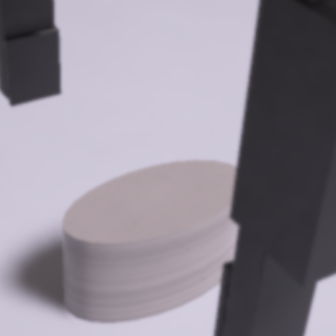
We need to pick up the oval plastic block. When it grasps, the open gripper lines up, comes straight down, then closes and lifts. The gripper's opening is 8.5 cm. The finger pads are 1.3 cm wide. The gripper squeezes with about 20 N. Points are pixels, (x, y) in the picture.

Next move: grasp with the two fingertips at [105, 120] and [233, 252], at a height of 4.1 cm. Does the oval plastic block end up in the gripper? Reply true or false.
false
